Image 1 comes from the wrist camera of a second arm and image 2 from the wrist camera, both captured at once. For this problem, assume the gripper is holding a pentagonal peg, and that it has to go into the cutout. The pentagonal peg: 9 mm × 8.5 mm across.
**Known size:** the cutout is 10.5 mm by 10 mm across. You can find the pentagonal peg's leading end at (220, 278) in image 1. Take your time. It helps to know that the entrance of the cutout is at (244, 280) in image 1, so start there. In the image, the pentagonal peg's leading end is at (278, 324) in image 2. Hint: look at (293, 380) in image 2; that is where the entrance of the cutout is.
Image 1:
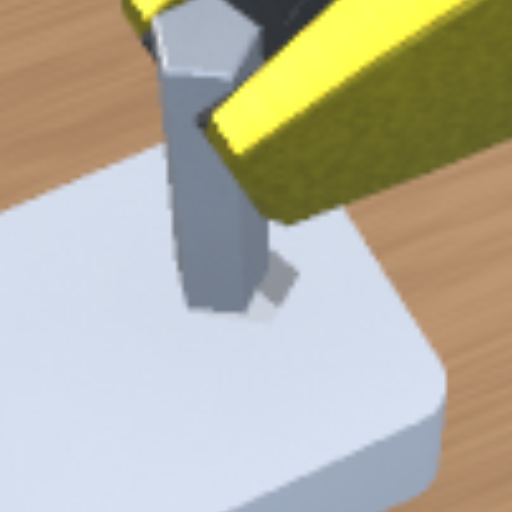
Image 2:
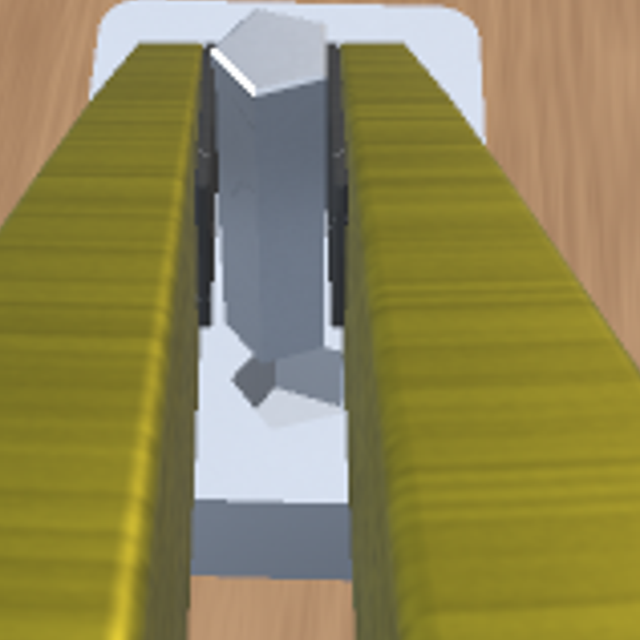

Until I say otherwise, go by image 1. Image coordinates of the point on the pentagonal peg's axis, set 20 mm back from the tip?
(212, 155)
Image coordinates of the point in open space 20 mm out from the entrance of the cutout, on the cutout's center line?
(239, 158)
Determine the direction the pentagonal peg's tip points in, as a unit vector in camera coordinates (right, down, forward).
[-0.03, 0.39, 0.92]
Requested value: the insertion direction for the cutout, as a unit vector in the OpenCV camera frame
[-0.03, 0.40, 0.92]
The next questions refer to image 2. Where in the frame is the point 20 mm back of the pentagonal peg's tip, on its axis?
(276, 186)
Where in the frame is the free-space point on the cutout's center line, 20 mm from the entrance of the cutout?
(295, 253)
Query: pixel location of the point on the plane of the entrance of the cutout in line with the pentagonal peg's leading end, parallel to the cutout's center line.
(278, 351)
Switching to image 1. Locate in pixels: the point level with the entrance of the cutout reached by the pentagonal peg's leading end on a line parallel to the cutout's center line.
(222, 304)
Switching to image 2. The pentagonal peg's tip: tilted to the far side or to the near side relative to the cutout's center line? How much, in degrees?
near side, 1 degree
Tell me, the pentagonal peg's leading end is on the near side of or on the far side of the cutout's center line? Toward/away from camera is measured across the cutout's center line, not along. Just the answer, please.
far side
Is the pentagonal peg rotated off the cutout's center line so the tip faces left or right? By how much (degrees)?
right, 1 degree
